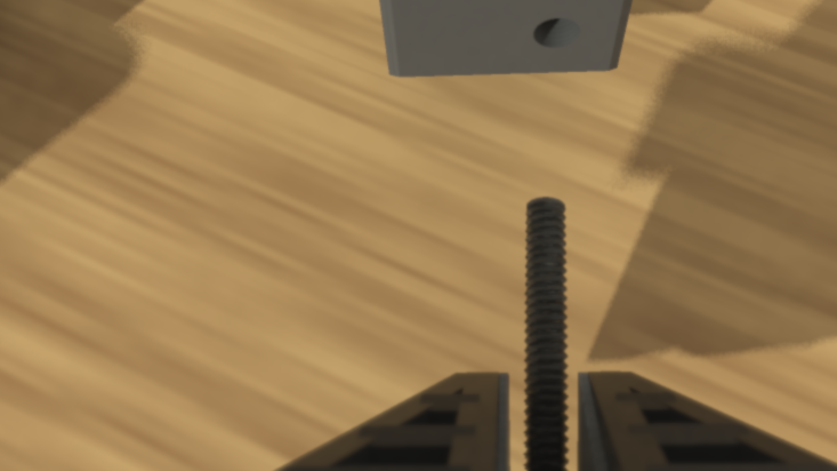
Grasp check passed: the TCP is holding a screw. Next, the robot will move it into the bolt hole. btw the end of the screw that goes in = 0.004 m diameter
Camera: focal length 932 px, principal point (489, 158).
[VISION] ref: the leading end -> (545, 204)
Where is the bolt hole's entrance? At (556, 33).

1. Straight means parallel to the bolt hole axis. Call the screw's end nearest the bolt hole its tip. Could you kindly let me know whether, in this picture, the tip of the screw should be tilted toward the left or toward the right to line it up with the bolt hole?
The tip should be tilted toward the left.
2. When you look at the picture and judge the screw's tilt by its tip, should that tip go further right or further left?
The tip should go further left.
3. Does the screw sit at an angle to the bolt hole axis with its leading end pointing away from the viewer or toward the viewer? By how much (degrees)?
Toward, 1°
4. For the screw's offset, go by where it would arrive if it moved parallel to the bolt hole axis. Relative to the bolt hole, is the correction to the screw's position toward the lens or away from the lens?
Toward the lens
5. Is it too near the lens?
No
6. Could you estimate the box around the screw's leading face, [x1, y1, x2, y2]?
[526, 196, 565, 213]
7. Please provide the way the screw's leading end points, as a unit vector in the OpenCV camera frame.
[0.03, -0.88, 0.48]
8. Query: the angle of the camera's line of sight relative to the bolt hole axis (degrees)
52°
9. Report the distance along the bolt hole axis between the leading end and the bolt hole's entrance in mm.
19.5 mm
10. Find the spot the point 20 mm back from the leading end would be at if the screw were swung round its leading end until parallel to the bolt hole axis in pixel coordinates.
(563, 408)
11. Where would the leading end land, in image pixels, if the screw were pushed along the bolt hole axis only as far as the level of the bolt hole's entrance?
(531, 45)
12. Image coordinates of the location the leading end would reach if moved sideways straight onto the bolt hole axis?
(573, 194)
